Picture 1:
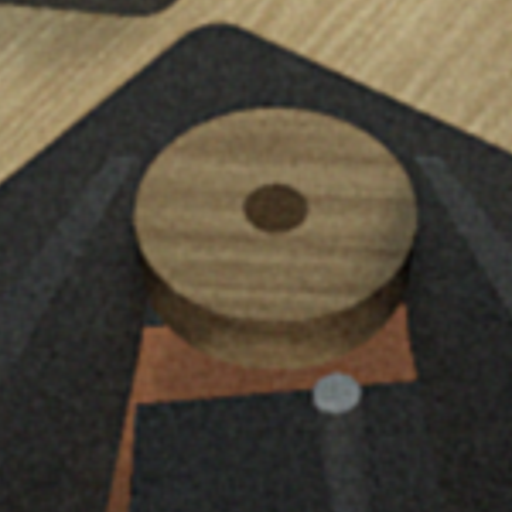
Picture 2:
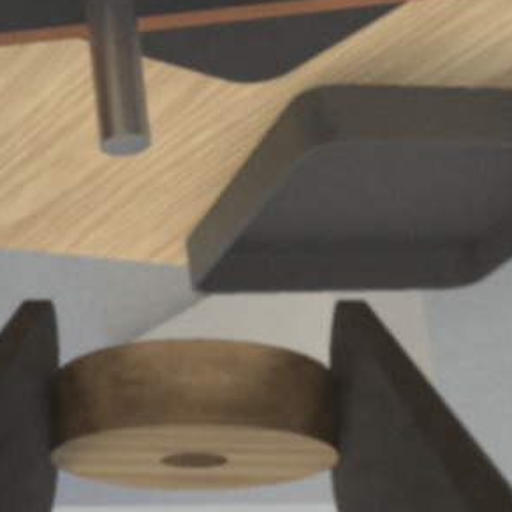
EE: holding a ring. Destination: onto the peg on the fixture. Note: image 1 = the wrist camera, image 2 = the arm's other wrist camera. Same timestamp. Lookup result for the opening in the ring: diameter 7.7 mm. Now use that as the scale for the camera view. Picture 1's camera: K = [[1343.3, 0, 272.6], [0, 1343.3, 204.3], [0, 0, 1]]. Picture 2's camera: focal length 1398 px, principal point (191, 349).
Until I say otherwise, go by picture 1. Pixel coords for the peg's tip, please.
(336, 393)

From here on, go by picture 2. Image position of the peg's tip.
(125, 145)

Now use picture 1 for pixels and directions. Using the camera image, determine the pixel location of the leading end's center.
(275, 258)

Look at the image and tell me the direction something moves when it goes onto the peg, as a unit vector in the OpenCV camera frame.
[0.11, 0.68, 0.72]

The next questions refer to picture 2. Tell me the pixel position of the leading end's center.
(194, 381)

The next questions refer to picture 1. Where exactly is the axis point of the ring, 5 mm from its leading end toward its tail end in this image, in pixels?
(275, 232)

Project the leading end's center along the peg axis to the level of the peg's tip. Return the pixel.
(300, 404)

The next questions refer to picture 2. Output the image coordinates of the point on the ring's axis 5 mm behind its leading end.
(194, 423)

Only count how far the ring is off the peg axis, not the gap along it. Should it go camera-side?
No.

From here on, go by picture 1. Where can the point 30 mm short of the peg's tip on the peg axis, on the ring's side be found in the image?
(317, 250)

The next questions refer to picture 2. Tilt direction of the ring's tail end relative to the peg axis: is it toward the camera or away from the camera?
toward

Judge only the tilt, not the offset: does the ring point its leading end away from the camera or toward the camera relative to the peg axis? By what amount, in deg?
away, 2 degrees

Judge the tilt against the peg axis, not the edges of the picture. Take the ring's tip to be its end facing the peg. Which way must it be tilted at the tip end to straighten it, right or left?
left

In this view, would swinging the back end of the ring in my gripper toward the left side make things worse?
Yes

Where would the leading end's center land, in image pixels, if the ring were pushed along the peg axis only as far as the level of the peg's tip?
(165, 136)
